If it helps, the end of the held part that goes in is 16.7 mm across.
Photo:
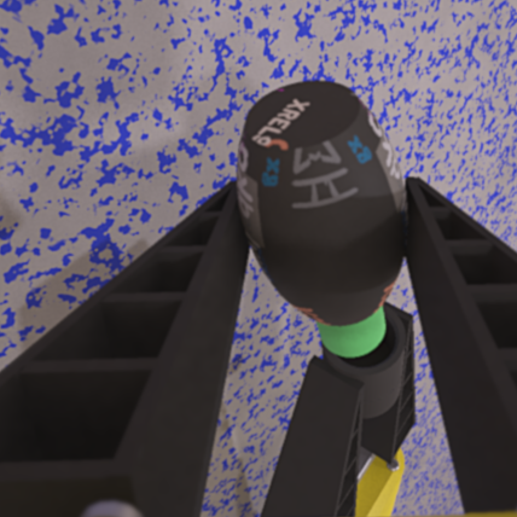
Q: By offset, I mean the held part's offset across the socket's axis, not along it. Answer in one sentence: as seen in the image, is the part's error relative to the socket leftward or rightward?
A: Its error is leftward.

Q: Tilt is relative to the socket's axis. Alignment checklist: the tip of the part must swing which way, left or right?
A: left

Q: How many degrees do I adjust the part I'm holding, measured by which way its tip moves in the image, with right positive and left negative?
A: -7°

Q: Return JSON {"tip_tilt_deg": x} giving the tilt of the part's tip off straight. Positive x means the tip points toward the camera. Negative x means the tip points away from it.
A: {"tip_tilt_deg": 5}

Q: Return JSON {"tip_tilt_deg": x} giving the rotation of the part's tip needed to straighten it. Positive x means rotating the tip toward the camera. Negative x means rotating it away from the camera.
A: {"tip_tilt_deg": -5}

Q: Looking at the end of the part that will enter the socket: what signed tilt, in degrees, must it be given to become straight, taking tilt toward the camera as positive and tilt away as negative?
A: -5°

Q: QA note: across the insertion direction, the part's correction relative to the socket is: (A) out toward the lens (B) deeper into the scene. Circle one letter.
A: B

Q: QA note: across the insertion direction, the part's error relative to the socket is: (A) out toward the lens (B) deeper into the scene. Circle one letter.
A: A

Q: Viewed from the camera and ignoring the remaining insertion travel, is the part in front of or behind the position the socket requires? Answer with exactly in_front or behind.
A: in_front
